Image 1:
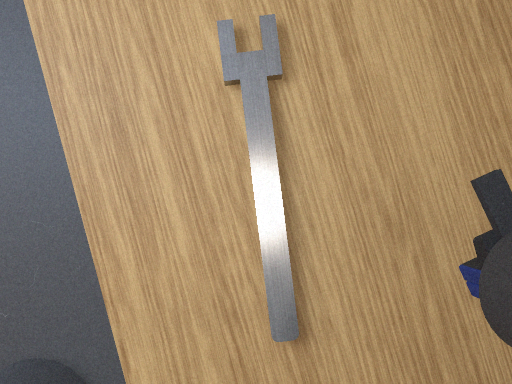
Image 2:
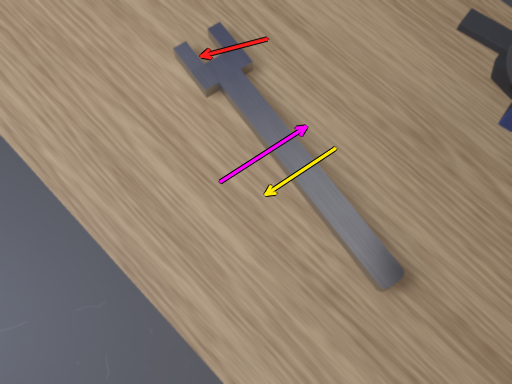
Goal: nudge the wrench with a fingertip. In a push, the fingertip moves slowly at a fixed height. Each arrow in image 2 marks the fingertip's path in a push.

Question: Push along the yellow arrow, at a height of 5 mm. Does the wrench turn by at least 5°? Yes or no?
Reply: Yes

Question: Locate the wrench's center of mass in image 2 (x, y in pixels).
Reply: [277, 139]
